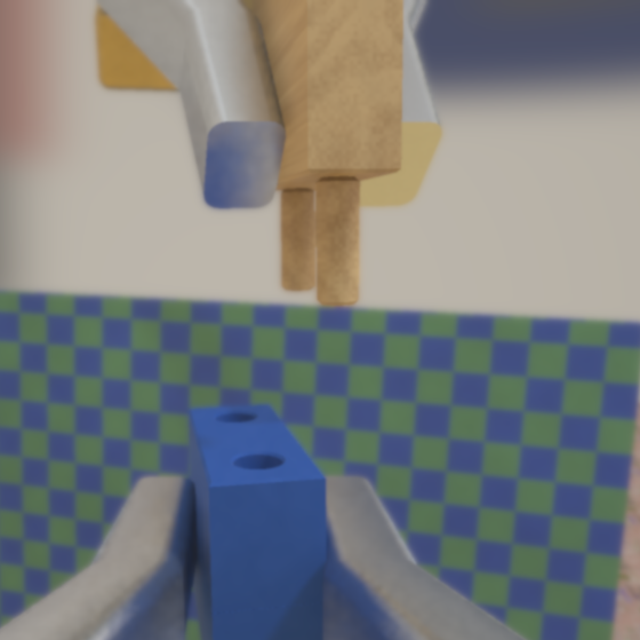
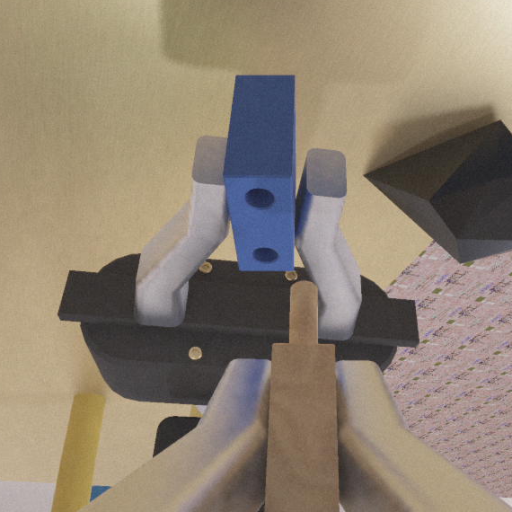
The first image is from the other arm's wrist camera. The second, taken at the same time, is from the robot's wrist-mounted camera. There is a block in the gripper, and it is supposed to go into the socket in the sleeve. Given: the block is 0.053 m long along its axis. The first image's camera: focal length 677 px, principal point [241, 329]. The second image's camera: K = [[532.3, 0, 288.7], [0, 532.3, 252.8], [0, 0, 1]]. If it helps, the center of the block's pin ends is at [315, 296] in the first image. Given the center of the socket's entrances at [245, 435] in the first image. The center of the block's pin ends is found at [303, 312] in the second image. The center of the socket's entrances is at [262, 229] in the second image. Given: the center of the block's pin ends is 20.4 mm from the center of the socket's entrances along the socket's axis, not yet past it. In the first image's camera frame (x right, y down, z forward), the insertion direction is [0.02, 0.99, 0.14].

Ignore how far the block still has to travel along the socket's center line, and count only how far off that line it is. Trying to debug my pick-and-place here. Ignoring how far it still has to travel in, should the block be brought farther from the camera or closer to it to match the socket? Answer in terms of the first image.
Farther

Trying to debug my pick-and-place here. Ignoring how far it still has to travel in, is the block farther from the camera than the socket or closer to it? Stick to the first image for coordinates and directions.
Closer

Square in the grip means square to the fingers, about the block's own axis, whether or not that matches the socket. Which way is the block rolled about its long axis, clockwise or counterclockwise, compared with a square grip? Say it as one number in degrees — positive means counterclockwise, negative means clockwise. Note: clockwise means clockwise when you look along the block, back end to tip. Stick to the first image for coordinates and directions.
0

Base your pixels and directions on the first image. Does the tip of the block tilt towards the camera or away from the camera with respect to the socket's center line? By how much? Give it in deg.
0 deg
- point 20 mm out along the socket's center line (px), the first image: [242, 299]
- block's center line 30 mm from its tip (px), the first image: [314, 73]
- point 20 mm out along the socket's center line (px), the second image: [257, 304]
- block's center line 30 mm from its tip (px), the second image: [302, 455]
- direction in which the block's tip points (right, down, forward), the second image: [0.02, -0.82, 0.57]
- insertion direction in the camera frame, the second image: [0.02, -0.82, 0.57]
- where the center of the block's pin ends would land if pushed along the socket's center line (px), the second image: [304, 237]
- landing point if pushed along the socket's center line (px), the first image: [316, 437]
